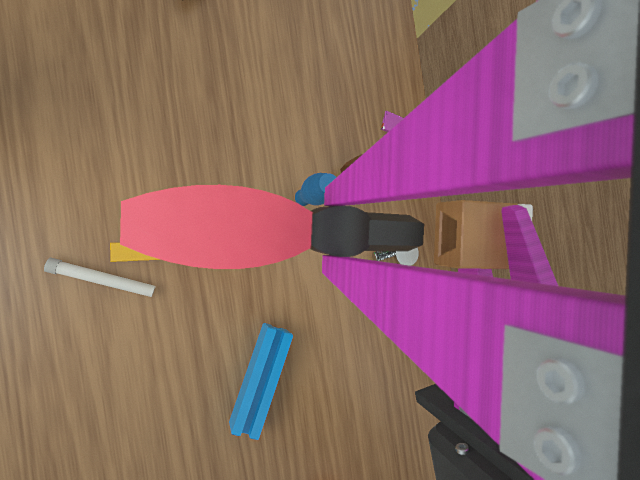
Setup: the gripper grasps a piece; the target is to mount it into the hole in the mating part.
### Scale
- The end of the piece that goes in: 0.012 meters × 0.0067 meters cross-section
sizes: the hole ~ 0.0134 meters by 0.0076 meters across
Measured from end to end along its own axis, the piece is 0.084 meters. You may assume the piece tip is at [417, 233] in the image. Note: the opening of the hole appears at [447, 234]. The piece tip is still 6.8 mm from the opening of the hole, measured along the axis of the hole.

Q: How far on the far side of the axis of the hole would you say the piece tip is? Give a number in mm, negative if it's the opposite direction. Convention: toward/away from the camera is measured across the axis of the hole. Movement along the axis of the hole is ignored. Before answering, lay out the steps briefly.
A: Leading end at [417, 233], hole at [447, 234]
Gap along the axis ≈ 6.8 mm
Pushed straight in, it lands at [435, 234]
Its miss has a component of 11.5 px to the far side
Scale that way ≈ 1.9 px/mm
Offset = 11.5 / 1.9 = 6.1 mm
=> 6.1
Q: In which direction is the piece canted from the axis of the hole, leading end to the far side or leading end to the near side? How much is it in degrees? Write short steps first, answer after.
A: Leading end at [417, 233]
50 mm back along its center line: [266, 228]
If it were straight, that would be at [261, 228]
The difference has a component of 3.8 px to the near side
At about 0.58 px/mm, that's 3.8 / 0.58 = 6.6 mm
Its rear end leans asin(6.6 / 50) = 8° that way, so its leading end points to the far side
=> Far side, 8 degrees
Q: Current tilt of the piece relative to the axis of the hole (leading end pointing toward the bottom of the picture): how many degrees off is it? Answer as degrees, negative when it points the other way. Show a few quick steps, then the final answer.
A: Leading end at [417, 233]
50 mm back along its center line: [266, 228]
If it were straight, that would be at [261, 228]
The difference has a component of 0.6 px toward the top of the picture
At about 3.66 px/mm, that's 0.6 / 3.66 = 0.2 mm
Its rear end leans asin(0.2 / 50) = 0° that way
=> 0
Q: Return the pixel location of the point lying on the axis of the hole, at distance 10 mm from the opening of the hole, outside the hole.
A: [419, 233]
